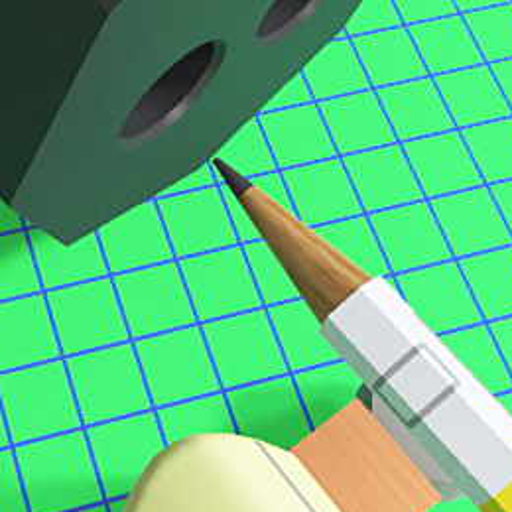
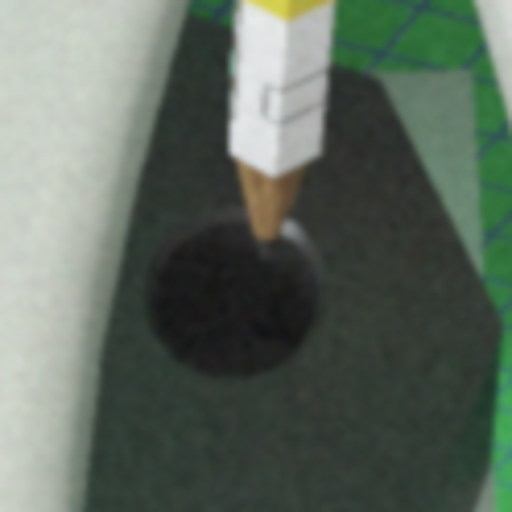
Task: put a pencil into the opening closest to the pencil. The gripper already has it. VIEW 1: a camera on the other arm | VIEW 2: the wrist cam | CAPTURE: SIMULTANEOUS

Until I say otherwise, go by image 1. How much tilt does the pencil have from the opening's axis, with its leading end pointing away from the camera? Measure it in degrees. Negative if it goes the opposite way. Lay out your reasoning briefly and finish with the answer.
If it were straight, the pencil would be seen about 77° from end-on
It's seen about 75° from end-on
Its rear end leans 77 - 75 = 2° toward the camera, so its leading end points away from the camera
Final answer: 2
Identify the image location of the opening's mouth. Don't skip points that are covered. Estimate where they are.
(172, 95)
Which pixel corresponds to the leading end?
(215, 159)
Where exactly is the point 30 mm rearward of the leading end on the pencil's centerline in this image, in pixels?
(441, 403)
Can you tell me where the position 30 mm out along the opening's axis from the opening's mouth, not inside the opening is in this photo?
(396, 311)
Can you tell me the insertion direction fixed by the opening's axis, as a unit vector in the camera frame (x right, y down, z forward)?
[-0.65, -0.66, 0.37]
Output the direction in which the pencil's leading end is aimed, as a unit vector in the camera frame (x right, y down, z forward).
[-0.60, -0.69, 0.40]
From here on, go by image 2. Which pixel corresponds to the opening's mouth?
(235, 290)
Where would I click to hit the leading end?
(265, 256)
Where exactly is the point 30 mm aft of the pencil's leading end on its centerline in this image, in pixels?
(281, 42)
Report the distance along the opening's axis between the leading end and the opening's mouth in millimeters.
8.4 mm
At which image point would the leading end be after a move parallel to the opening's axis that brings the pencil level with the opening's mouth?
(267, 309)
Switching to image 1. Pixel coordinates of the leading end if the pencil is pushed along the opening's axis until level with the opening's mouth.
(155, 101)
